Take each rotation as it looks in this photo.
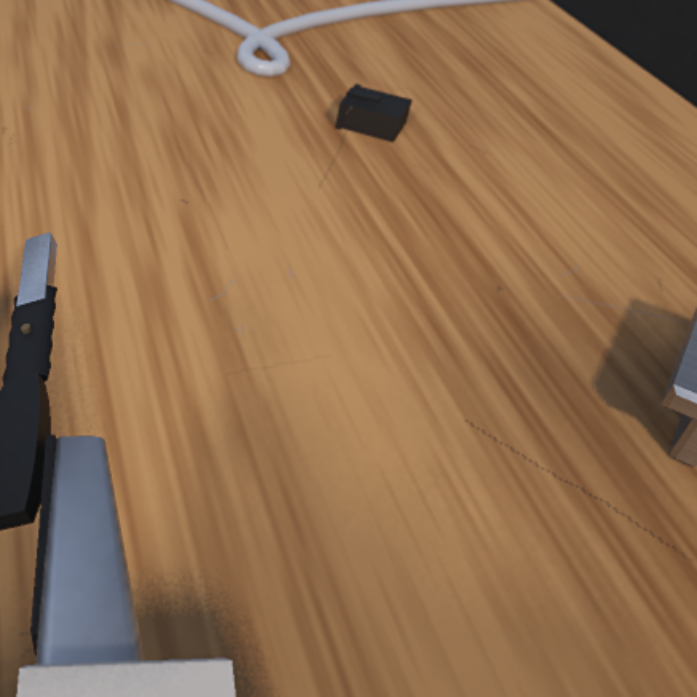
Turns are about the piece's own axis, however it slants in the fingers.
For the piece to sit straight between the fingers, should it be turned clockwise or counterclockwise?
clockwise
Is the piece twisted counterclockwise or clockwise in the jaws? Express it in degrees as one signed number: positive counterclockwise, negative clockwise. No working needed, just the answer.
19
